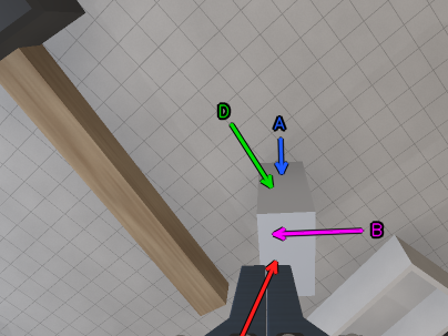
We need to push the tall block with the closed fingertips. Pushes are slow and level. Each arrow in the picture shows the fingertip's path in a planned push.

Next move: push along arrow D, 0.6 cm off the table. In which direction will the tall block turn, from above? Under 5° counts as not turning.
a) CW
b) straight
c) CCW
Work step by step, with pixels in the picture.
The push goes from (231, 124) to (270, 186).
In the picture, it goes mostly down.
The center of mass is at (284, 223). Projected to the push's height, it's at (282, 201).
The push's line passes through the center of mass.
Pushing down, through the center of mass, slides it with almost no turn.
Answer: b
